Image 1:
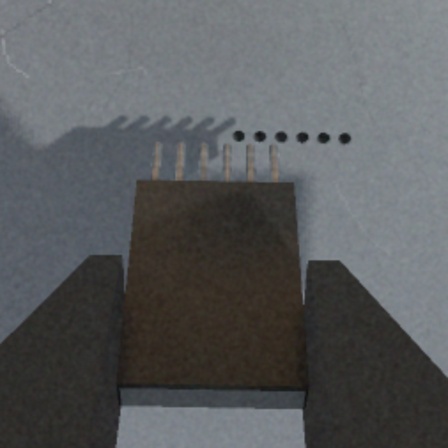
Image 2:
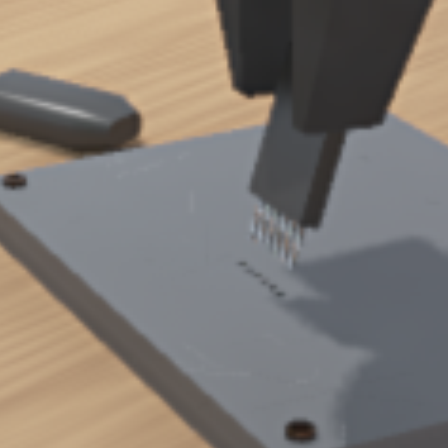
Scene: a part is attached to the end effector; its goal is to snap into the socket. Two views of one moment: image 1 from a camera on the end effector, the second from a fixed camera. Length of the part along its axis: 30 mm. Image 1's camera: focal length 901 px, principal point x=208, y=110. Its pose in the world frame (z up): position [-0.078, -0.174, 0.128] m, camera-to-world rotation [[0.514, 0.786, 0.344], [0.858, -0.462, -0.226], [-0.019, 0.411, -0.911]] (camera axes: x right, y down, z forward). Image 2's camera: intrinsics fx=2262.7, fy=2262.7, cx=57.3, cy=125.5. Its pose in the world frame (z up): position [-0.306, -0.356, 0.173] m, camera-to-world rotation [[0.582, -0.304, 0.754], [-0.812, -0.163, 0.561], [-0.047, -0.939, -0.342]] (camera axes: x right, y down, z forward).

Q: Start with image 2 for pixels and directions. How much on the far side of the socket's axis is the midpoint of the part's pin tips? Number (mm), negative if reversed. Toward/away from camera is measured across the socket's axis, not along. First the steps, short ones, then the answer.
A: Image 2: tip at x=271, y=252, socket at x=261, y=278
Image 1: tip at x=215, y=146, socket at x=291, y=138
Let g be the gap along the axis, d the offset away from image 2's camera, and s the offset to the right in image 2
s ≈ 1.6 mm
In image 2 it looks 3.9 mm out along the axis: 0.91 g + 0.41 d = 3.9
In image 1 it looks -8.4 mm across the axis (right is positive): 0.79 d - 0.61 s = -8.4
Solving: g = 8.5 mm, d = -9.4 mm
Final answer: -9.4
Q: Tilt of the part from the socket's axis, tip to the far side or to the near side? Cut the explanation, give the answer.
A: Near side
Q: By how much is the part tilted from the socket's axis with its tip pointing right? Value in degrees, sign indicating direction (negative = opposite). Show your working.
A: Tip at x=271, y=252
10 mm back along its center line: x=289, y=188
If it were straight, that would be at x=270, y=189
The difference has a component of 19.1 px right
At about 6.84 px/mm, that's 19.1 / 6.84 = 2.8 mm
Its back end leans asin(2.8 / 10) = 16° that way, so its tip points left
Final answer: -16
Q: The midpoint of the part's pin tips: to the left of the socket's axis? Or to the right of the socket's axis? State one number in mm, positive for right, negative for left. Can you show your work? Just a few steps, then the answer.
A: Tip at x=271, y=252, socket at x=261, y=278
Gap along the axis ≈ 8.4 mm
Pushed straight in, it lands at x=271, y=304
Its miss has a component of 10.3 px right
Scale that way ≈ 6.64 px/mm
Offset = 10.3 / 6.64 = 1.6 mm
Final answer: 1.6
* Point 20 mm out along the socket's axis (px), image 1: x=304, y=226
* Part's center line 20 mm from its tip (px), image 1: x=213, y=297
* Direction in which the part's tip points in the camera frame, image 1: [0.01, -0.68, 0.73]
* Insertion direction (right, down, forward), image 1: [0.02, -0.41, 0.91]
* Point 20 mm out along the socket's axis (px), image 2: x=258, y=156
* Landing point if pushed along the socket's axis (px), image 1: x=216, y=114
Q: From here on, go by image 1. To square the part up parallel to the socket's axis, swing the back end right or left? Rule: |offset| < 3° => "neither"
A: neither
